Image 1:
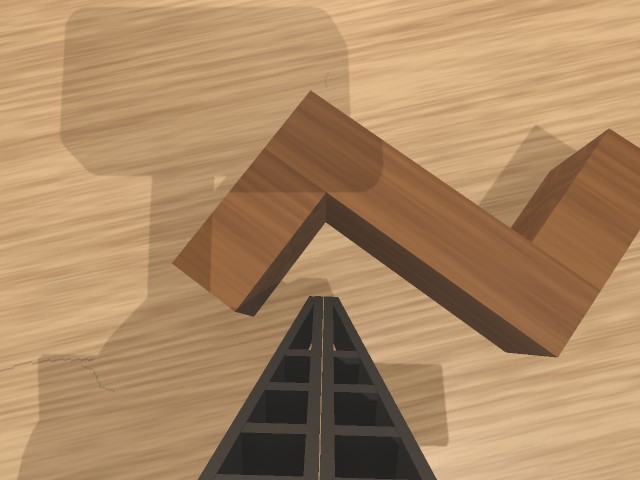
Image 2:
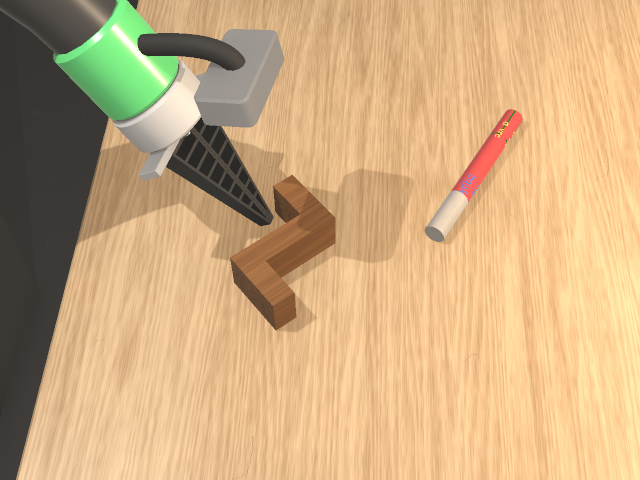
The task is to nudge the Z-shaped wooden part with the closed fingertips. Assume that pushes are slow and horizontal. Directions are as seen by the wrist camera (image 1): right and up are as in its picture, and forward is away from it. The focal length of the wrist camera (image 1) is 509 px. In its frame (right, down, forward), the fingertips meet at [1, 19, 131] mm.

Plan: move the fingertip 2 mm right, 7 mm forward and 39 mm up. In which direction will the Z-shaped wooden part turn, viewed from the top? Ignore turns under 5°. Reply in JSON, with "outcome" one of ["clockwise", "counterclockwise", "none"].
{"outcome": "clockwise"}
